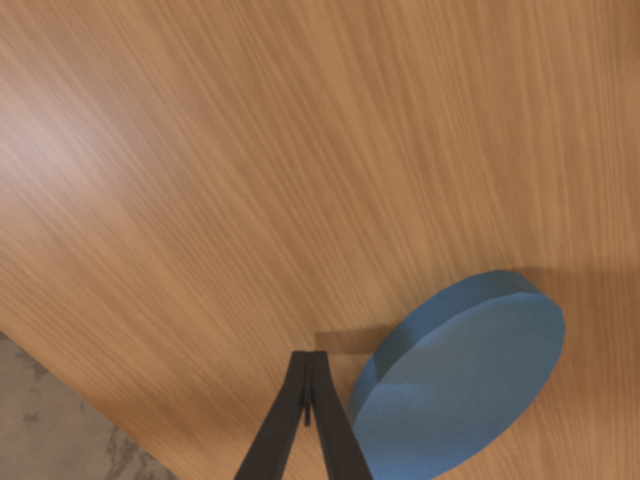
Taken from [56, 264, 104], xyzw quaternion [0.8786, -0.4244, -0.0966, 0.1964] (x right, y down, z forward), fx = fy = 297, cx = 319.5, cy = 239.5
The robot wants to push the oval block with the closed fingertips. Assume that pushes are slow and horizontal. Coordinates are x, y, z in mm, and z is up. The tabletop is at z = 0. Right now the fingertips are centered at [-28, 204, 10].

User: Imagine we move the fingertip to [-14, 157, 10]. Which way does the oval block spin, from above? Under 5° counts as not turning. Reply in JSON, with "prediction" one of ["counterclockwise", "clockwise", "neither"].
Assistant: {"prediction": "neither"}

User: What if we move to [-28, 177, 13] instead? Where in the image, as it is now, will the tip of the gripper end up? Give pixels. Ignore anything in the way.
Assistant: [357, 394]

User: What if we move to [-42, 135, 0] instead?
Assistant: [396, 420]
